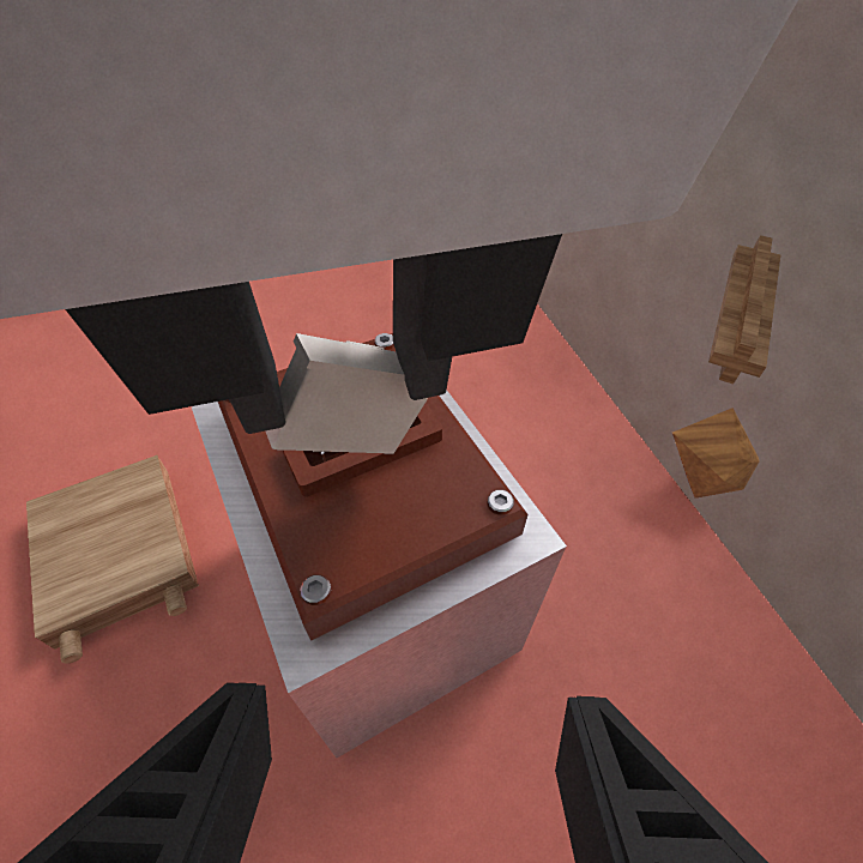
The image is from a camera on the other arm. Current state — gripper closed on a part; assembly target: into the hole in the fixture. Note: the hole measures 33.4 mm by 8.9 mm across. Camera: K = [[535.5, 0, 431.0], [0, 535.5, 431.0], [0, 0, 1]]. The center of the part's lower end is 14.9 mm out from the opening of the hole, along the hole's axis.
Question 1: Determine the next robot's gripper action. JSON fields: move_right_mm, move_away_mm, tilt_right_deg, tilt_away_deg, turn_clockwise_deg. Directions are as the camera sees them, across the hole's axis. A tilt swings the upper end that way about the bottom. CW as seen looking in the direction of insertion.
{"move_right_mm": 7.8, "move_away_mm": 12.9, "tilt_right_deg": -30, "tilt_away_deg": -8, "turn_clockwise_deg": -2}

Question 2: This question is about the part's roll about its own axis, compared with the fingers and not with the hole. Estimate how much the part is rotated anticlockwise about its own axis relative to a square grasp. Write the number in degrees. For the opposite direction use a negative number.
+12

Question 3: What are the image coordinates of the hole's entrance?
(362,433)

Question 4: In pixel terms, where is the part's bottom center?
(332,440)

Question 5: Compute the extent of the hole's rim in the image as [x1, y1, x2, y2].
[299, 402, 422, 467]

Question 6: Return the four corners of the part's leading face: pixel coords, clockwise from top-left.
(261,424), (381,431), (394,454), (271,450)

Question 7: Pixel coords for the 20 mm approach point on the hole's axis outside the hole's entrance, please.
(355,382)

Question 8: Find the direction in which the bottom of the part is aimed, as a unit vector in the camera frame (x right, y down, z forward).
[-0.47, 0.73, 0.50]

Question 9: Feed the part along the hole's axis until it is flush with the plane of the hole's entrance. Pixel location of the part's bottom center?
(340,475)

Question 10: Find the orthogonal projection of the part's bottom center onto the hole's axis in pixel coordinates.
(357,397)

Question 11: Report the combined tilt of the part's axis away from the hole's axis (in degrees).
31°
